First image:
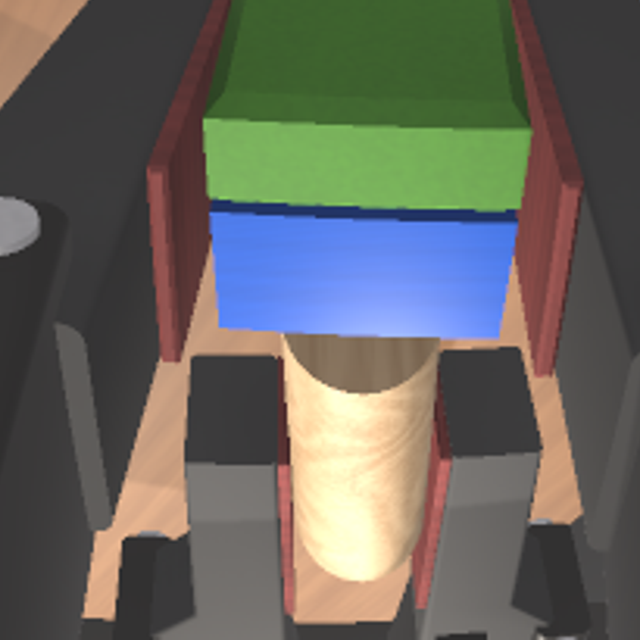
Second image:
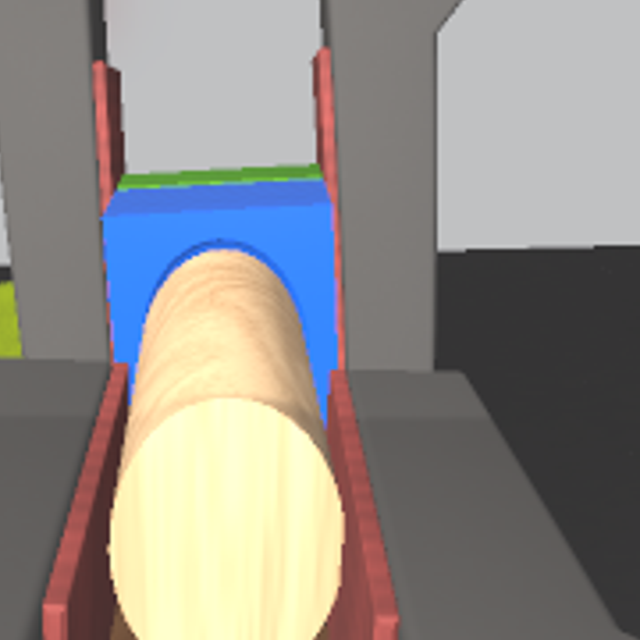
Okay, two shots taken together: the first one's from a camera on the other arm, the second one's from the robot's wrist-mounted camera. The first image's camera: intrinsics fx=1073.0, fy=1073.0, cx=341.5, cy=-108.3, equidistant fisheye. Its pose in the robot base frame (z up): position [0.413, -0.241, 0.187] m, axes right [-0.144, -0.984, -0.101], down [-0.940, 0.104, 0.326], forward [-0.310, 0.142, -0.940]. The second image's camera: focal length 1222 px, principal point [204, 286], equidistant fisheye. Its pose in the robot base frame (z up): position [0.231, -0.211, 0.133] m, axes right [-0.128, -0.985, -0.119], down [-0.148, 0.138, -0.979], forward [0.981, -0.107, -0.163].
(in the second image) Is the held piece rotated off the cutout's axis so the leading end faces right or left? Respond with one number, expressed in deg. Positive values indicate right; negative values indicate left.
-1.4

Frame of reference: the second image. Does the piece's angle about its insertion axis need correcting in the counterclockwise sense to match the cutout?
Yes.

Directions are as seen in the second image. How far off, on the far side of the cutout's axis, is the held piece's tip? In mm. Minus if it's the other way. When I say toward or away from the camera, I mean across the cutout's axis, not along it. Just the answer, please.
-2.3

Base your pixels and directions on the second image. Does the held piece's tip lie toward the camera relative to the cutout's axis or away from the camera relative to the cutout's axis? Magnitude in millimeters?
Toward, 2.3 mm
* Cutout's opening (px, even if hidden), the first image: [363, 216]
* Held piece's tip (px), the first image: [360, 306]
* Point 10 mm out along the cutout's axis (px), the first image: [360, 288]
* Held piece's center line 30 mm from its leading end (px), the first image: [359, 471]
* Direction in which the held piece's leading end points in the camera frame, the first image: [-0.01, -0.90, -0.43]
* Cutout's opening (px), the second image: [225, 350]
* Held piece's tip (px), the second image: [222, 362]
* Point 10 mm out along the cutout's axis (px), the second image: [223, 384]
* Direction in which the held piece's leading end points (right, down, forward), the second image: [0.01, -0.28, 0.96]
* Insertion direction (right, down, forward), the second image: [0.03, -0.28, 0.96]
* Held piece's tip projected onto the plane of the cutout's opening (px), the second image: [224, 329]
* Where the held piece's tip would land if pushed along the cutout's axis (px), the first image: [363, 233]
